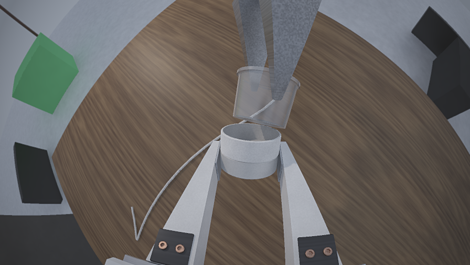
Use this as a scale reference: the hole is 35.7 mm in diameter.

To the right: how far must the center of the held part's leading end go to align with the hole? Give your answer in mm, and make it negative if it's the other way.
-4
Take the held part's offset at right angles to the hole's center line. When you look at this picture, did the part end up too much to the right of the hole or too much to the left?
right
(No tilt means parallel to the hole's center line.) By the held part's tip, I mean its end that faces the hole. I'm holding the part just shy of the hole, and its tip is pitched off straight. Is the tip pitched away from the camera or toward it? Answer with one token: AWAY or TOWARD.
TOWARD
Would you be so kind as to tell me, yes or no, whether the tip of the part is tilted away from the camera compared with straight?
No
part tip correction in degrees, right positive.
8.4
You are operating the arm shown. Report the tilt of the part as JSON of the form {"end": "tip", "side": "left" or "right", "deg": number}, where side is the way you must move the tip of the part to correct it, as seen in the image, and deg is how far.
{"end": "tip", "side": "right", "deg": 8.4}
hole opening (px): [251, 131]
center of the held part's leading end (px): [258, 122]
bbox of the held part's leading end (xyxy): [233, 116, 285, 128]
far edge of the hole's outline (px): [252, 123]
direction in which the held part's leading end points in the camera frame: [-0.23, 0.97, 0.03]
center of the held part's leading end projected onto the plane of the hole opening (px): [258, 131]
